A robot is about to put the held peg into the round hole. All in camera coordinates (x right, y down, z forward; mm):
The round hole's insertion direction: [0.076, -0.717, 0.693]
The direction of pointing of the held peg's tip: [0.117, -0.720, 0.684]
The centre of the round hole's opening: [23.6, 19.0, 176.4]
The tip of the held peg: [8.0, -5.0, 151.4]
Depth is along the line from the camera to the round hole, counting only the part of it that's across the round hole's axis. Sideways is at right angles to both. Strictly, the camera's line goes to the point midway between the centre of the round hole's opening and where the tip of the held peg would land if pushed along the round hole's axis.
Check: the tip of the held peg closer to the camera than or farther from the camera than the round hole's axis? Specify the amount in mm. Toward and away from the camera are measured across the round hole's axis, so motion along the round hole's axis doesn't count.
35.5 mm closer
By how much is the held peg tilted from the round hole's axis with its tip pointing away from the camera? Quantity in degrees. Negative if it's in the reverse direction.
0
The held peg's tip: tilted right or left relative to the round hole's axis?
Right
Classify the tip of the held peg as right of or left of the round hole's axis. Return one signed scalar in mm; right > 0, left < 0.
-13.5
